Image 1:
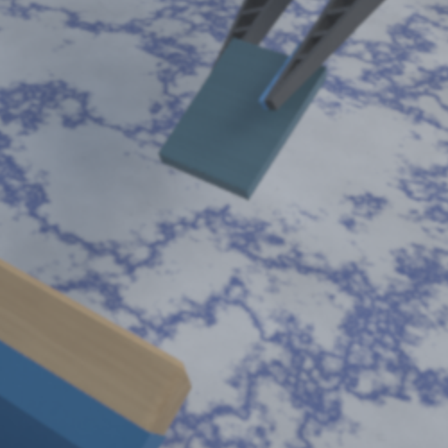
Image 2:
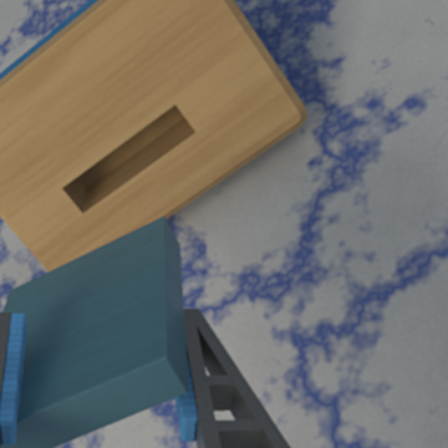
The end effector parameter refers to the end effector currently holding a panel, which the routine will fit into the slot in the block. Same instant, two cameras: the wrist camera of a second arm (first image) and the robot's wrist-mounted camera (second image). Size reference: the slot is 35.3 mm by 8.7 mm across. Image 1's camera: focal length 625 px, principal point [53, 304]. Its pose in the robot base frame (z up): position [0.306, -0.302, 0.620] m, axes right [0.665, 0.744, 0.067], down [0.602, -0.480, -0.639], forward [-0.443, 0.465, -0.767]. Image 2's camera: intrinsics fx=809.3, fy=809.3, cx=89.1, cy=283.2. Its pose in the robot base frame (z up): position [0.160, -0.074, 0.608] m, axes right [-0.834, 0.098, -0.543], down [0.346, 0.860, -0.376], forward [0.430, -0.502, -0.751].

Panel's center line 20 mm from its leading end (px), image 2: [84, 320]
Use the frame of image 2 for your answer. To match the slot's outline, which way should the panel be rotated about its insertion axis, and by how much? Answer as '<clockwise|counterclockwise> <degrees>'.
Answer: counterclockwise 8
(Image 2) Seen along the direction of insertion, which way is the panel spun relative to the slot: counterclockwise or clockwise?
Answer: It's spun clockwise.
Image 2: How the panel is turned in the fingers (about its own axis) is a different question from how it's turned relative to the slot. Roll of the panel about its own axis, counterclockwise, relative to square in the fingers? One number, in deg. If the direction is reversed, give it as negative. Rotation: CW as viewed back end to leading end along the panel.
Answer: 28
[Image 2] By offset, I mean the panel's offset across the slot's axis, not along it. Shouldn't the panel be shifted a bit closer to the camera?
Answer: Yes
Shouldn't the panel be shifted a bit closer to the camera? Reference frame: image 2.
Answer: Yes
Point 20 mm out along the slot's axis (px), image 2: [127, 187]
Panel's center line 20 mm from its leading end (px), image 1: [234, 126]
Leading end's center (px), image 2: [93, 267]
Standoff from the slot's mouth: 58.1 mm
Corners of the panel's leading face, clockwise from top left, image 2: [10, 290], [163, 215], [179, 243], [27, 315]
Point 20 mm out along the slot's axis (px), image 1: [125, 269]
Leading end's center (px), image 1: [201, 176]
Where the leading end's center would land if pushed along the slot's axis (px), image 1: [110, 330]
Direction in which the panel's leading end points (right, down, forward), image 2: [0.07, -0.46, 0.89]
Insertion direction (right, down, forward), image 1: [-0.52, 0.85, -0.06]
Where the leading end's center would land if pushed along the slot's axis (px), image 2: [102, 170]
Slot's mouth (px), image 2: [127, 160]
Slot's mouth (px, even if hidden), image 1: [94, 321]
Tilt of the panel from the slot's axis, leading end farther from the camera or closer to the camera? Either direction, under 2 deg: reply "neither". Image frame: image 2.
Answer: neither
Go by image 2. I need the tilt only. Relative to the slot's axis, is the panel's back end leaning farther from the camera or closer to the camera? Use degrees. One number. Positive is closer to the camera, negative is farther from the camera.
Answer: -1
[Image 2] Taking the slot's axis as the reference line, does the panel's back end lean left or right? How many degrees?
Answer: 2 deg left
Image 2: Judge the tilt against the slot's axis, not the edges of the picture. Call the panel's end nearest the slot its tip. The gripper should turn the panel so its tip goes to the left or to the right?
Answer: So the tip goes to the left.
